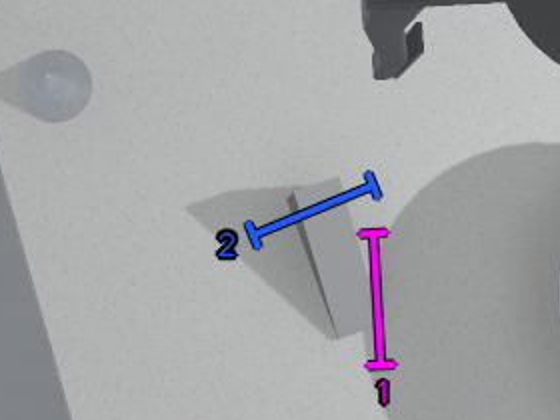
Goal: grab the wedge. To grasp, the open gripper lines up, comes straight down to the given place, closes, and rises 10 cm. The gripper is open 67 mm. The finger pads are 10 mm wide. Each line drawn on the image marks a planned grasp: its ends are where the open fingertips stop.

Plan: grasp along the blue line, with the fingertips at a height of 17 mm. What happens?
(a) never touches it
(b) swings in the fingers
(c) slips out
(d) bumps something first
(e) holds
e
